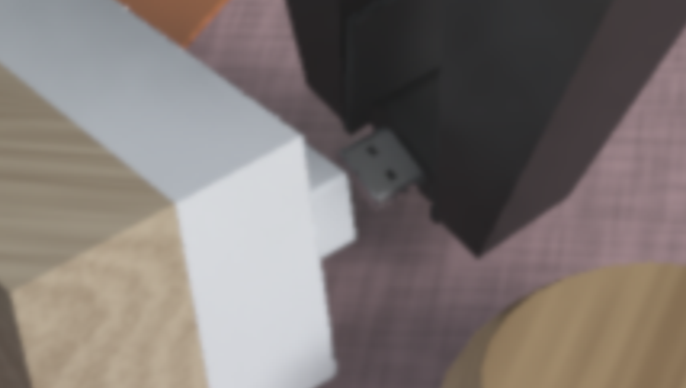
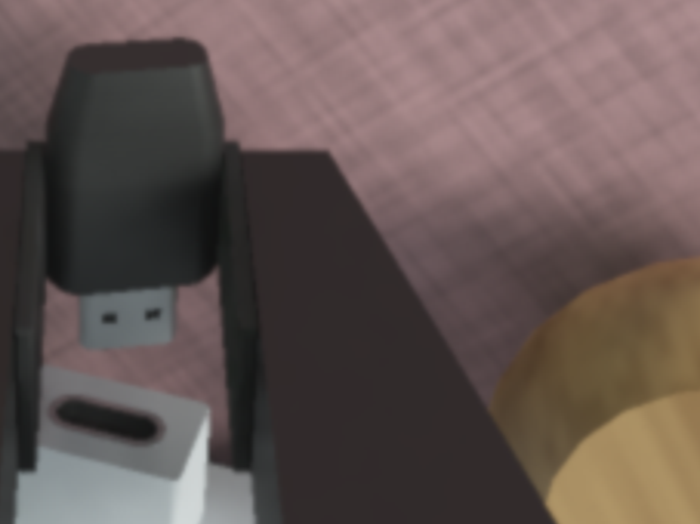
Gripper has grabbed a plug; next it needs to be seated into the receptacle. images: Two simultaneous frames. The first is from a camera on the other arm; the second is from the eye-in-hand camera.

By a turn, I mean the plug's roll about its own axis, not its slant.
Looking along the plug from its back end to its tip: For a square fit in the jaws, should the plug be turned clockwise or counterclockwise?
clockwise

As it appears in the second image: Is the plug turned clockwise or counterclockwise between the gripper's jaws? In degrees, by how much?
10 degrees counterclockwise
